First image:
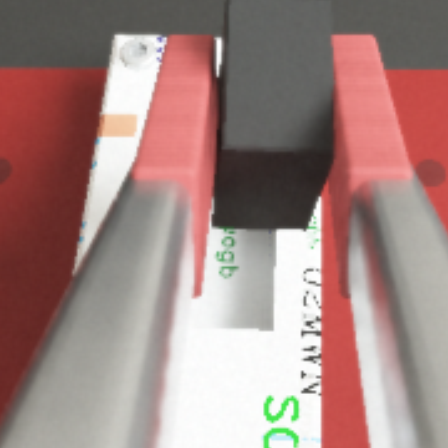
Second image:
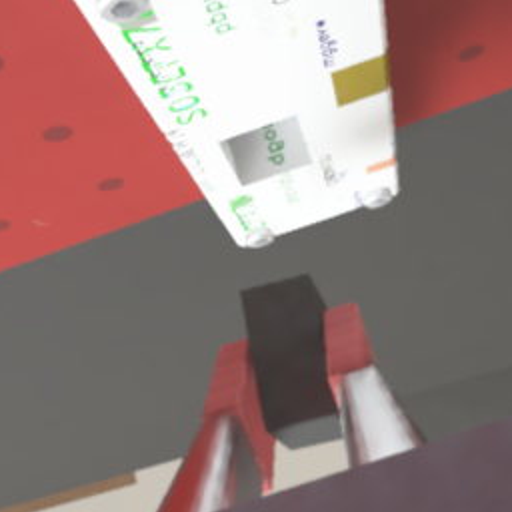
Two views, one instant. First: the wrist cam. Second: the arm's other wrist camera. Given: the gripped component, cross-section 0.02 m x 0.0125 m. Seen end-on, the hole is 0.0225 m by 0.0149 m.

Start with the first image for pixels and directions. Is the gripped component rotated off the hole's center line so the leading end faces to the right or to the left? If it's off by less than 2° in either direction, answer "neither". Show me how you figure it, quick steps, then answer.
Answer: Leading end at [259, 159]
20 mm back along its center line: [274, 91]
If it were straight, that would be at [258, 77]
The difference has a component of 15.0 px to the right
At about 8.45 px/mm, that's 15.0 / 8.45 = 1.8 mm
Its back end leans asin(1.8 / 20) = 5° that way, so its leading end points to the left
Answer: Left
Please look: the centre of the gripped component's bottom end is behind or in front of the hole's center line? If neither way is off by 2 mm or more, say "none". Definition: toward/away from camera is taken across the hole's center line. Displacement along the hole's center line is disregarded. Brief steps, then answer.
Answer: The first image: leading end at [259, 159], hole at [228, 258]
The second image: leading end at [286, 299], hole at [267, 153]
Let g be the gap along the axis, d the offset away from the first image's camera, and s the offset to the right in the first image
s ≈ 5.3 mm
In the first image it looks 12.7 mm out along the axis: 0.39 g + 0.92 d - 0.04 s = 12.7
In the second image it looks 25.8 mm out along the axis: 0.91 g + 0.42 d + 0.06 s = 25.8
Solving: g = 26.8 mm, d = 2.7 mm
Answer: Behind
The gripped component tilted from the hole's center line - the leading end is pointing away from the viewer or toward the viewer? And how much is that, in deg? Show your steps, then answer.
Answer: Leading end at [259, 159]
20 mm back along its center line: [274, 91]
If it were straight, that would be at [258, 77]
The difference has a component of 13.6 px toward the viewer
At about 7.06 px/mm, that's 13.6 / 7.06 = 1.9 mm
Its back end leans asin(1.9 / 20) = 5° that way, so its leading end points away from the viewer
Answer: 5° away
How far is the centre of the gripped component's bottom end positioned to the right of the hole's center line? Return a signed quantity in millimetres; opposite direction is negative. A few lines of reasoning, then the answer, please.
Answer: Leading end at [259, 159], hole at [228, 258]
Gap along the axis ≈ 26.8 mm
Pushed straight in, it lands at [261, 240]
Its miss has a component of 33.0 px to the right
Scale that way ≈ 6.26 px/mm
Offset = 33.0 / 6.26 = 5.3 mm
Answer: +5.3
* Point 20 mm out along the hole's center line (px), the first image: [223, 202]
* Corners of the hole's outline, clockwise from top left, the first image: [188, 192], [278, 195], [273, 330], [175, 327]
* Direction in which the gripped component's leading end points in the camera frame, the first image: [-0.10, 0.51, 0.85]
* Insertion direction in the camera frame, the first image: [0.00, 0.59, 0.81]
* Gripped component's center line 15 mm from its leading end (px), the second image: [301, 377]
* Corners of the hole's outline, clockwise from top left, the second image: [216, 141], [297, 113], [313, 163], [241, 188]
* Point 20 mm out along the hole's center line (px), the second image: [298, 251]
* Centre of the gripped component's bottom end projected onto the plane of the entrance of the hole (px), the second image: [245, 168]
